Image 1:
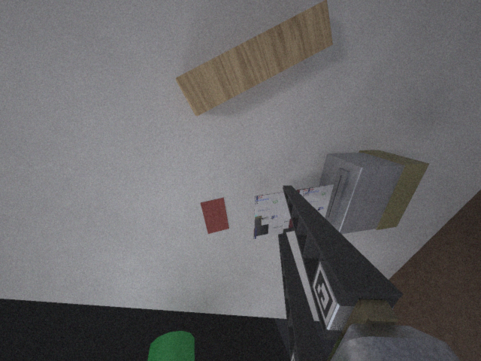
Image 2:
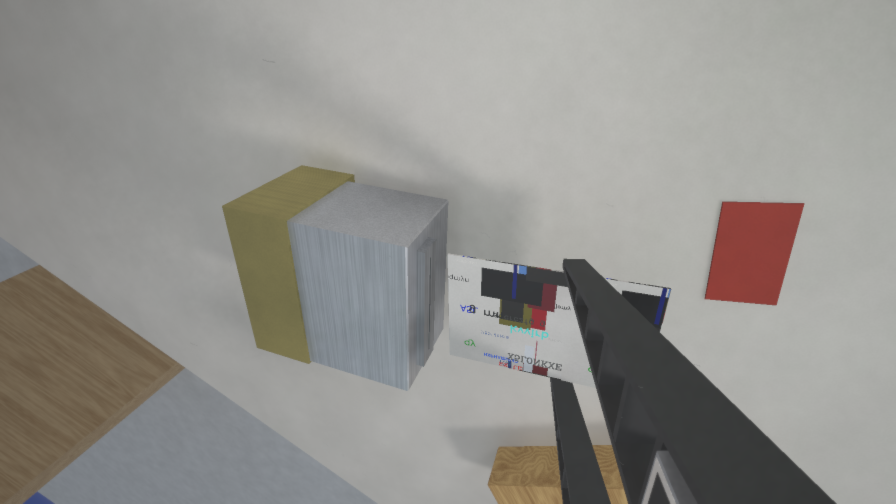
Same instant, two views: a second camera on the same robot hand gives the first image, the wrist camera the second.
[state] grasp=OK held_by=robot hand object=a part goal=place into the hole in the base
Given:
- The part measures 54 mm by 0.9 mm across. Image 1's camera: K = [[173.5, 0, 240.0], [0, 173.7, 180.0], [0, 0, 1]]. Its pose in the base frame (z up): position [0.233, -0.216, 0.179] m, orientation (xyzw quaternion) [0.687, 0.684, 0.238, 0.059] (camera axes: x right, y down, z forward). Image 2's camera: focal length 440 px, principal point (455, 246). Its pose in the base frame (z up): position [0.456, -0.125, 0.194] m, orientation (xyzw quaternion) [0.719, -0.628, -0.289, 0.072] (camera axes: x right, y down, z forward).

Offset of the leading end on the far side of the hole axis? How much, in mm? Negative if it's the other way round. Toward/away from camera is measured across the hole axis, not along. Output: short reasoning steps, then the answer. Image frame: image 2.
Image 2: leading end at (448, 307), hole at (429, 306)
Image 1: leading end at (327, 205), hole at (334, 197)
Let g be the gap along the axis, d the offset away from image 2's camera, and s the offset downward in image 2
s ≈ -1.8 mm
In image 2 it looks 8.3 mm out along the axis: 0.96 g + 0.28 d = 8.3
In image 1 it looks 8.5 mm across the axis (down is positive): -0.96 d - 0.28 s = 8.5
Solving: g = 11.1 mm, d = -8.3 mm
Answer: -8.3
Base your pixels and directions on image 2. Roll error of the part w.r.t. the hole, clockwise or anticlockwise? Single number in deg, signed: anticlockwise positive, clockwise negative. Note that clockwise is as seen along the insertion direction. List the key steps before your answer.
Across its leading end, its midline runs from (447, 256) to (449, 351)
Matched to the hole, that would run from (446, 257) to (450, 350)
So it's rolled about 2° clockwise
Answer: -2
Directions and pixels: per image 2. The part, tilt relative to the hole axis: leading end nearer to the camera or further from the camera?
Further
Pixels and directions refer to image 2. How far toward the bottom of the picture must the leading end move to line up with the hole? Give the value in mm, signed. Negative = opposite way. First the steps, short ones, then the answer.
Leading end at (448, 307), hole at (429, 306)
Gap along the axis ≈ 11.2 mm
Pushed straight in, it lands at (425, 301)
Its miss has a component of 3.9 px toward the top of the picture
Scale that way ≈ 2.18 px/mm
Offset = 3.9 / 2.18 = 1.8 mm
Answer: 1.8
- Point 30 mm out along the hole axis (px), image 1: (311, 199)
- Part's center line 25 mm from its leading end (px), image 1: (308, 209)
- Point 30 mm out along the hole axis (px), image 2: (491, 321)
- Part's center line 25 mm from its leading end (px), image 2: (503, 317)
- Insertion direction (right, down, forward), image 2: [-0.94, -0.20, 0.26]
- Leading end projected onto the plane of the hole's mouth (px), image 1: (336, 204)
